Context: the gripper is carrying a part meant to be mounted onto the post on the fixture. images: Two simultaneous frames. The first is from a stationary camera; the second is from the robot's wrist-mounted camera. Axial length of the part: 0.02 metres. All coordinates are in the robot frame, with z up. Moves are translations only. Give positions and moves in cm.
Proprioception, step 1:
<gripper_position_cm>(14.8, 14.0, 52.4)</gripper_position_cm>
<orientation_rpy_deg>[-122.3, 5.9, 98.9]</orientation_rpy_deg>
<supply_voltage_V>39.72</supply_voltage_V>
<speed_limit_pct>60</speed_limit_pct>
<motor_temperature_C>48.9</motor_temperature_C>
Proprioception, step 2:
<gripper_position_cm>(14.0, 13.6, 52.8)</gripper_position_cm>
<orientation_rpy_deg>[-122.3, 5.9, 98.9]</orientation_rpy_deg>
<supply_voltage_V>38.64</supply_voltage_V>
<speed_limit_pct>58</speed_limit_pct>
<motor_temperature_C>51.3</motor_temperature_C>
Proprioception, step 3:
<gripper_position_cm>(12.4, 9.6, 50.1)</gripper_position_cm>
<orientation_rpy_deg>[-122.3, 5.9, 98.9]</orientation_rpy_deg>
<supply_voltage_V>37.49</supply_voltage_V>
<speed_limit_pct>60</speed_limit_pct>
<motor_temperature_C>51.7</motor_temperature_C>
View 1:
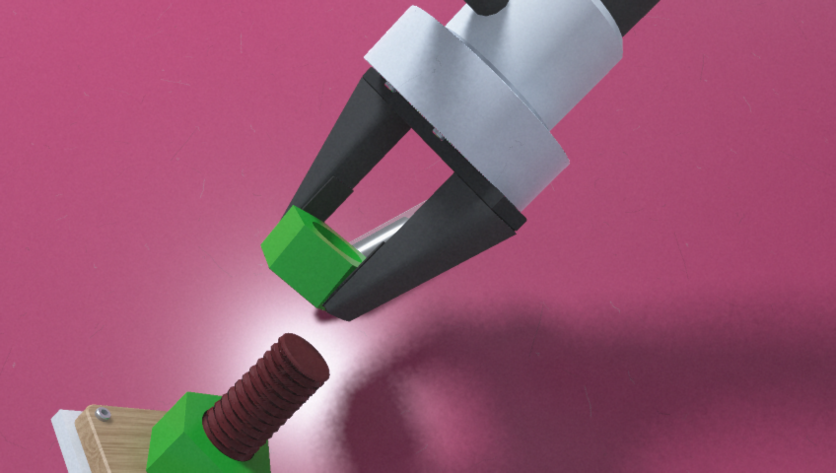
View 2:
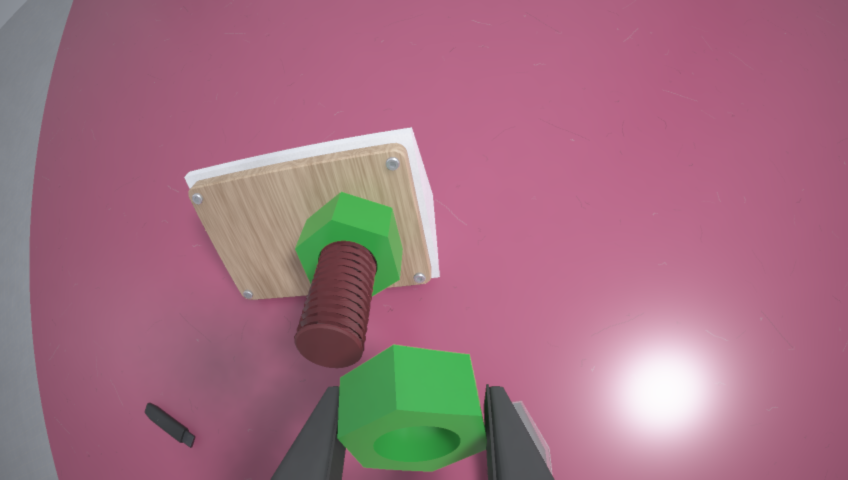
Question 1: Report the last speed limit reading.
60%
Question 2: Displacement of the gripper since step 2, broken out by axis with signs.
(-1.6, -4.0, -2.7)
